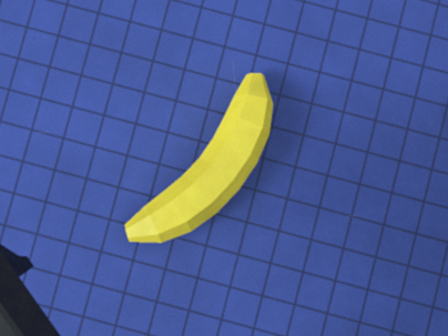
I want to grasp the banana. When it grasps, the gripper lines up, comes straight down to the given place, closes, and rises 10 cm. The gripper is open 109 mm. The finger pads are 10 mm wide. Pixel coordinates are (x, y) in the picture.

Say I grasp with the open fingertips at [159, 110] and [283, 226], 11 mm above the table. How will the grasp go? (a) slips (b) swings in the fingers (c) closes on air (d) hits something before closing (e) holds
e
